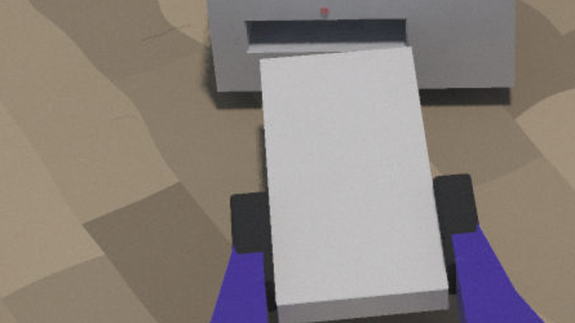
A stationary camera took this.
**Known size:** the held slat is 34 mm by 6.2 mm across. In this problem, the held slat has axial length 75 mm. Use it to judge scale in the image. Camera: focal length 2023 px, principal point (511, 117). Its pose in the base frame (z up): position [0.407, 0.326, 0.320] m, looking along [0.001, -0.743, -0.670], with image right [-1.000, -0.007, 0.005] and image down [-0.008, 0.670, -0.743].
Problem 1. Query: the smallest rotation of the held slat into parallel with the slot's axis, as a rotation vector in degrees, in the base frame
[0, 0, -6]
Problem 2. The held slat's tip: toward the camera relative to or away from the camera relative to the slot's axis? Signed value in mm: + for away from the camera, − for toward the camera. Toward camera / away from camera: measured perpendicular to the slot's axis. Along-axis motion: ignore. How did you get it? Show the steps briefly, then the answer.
Tip at (336, 62), slot at (326, 35)
Gap along the axis ≈ 8.7 mm
Pushed straight in, it lands at (337, 38)
Its miss has a component of 1.8 px away from the camera
Scale that way ≈ 3.36 px/mm
Offset = 1.8 / 3.36 = 0.5 mm
Answer: 0.5
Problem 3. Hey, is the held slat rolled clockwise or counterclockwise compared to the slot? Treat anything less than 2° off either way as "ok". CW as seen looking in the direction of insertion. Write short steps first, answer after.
Across its tip, its midline runs from (260, 69) to (411, 56)
Matched to the slot, that would run from (260, 69) to (411, 56)
So it's rolled about 0°
Answer: ok
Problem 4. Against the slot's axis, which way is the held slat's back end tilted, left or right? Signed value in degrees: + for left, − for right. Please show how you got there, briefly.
Tip at (336, 62)
50 mm back along its center line: (353, 218)
If it were straight, that would be at (327, 219)
The difference has a component of 25.6 px right
At about 4.83 px/mm, that's 25.6 / 4.83 = 5.3 mm
Its back end leans asin(5.3 / 50) = 6° that way, so its tip points left
Answer: -6
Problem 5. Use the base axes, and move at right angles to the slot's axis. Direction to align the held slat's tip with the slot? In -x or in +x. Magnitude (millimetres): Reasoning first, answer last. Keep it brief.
Move right ≈ -2.6 mm, along [-0.99, -0.04, -0.10]
Move away from the camera ≈ -0.5 mm, along [0.10, 0.00, -1.00]
x: -2.6 × -0.99 + -0.5 × 0.1 = 2.5 mm
Answer: +x, 2.5 mm
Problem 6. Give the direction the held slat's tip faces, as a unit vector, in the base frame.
[0.14, -0.99, 0.00]
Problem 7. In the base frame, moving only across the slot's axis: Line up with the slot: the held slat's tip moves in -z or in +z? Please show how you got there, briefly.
Move right ≈ -2.6 mm, along [-0.99, -0.04, -0.10]
Move away from the camera ≈ -0.5 mm, along [0.10, 0.00, -1.00]
z: -2.6 × -0.1 + -0.5 × -1.0 = 0.8 mm
Answer: +z
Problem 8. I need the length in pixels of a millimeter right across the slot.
4.4
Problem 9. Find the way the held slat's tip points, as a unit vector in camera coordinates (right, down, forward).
[-0.13, -0.67, 0.73]
